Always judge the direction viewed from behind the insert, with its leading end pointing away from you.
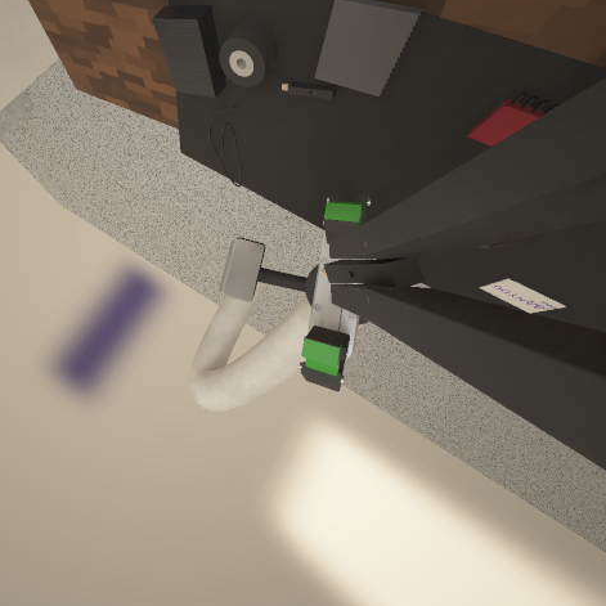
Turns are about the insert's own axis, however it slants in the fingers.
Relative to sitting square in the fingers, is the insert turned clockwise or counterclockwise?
Counterclockwise
